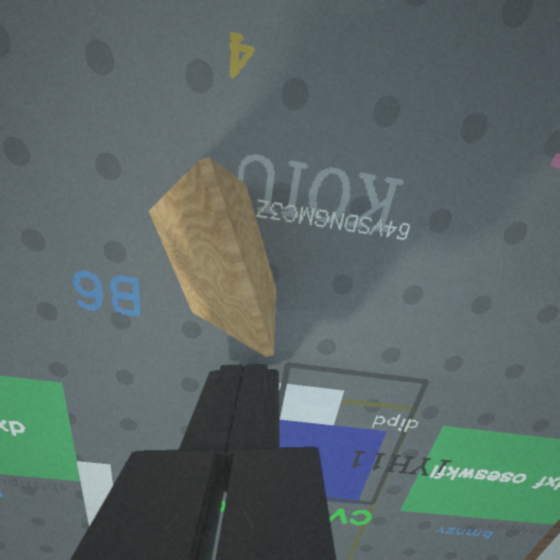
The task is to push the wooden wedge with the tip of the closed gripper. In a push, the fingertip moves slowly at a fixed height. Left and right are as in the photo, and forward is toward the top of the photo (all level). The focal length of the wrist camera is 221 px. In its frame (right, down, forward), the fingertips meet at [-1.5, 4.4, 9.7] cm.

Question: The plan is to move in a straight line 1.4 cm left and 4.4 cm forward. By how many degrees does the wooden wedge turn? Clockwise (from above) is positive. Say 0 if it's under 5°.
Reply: 16
